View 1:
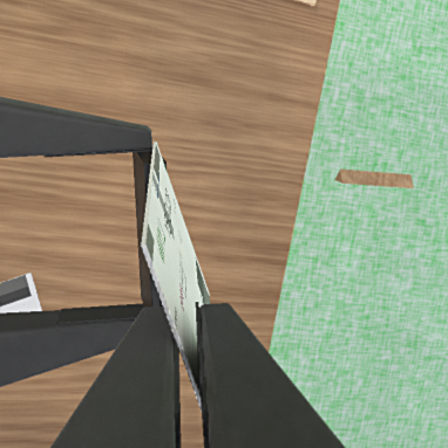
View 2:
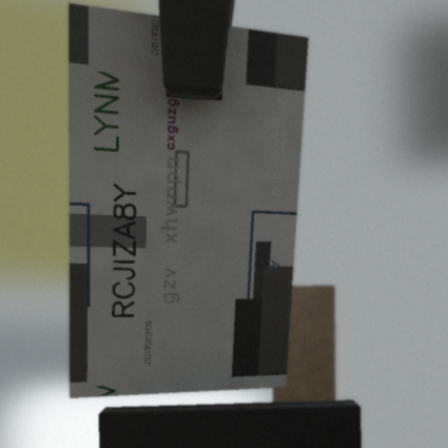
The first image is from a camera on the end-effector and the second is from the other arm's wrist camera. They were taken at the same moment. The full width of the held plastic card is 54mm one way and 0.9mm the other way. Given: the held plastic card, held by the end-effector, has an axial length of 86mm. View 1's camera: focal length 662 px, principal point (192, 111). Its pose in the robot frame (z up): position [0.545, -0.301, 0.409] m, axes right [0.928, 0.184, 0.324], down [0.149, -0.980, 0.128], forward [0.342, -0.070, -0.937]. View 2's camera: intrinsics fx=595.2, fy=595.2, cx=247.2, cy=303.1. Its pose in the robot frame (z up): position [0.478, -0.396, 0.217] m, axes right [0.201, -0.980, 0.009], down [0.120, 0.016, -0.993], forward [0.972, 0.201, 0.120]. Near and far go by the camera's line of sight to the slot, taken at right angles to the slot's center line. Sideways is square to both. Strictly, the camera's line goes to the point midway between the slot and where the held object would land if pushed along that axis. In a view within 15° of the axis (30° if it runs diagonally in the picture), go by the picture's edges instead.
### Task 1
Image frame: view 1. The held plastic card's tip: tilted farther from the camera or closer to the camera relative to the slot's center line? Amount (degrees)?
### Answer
0°
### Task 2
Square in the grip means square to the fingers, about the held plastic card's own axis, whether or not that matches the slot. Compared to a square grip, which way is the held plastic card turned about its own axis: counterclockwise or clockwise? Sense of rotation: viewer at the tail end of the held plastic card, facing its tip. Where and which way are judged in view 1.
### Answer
Counterclockwise
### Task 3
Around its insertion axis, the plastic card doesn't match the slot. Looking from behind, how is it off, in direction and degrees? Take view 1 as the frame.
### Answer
Counter-clockwise by 16°
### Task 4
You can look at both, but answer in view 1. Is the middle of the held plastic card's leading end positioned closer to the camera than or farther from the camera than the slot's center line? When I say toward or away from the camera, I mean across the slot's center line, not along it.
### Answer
Closer
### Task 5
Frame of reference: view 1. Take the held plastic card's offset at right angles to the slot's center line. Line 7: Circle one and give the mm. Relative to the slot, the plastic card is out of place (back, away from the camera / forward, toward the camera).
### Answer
Forward, toward the camera, 7.6 mm
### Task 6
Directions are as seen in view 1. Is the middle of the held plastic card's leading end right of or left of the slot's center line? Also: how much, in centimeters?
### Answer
1.14 cm right
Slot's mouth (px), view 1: (160, 254)
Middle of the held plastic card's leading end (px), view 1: (181, 219)
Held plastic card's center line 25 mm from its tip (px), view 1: (183, 249)
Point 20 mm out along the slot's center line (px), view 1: (169, 275)
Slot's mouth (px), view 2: (230, 405)
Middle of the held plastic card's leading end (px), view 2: (183, 392)
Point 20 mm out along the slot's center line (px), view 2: (228, 320)
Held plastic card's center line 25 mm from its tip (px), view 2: (186, 292)
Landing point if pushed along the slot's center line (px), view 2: (183, 401)
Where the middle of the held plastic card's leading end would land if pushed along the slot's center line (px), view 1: (180, 217)
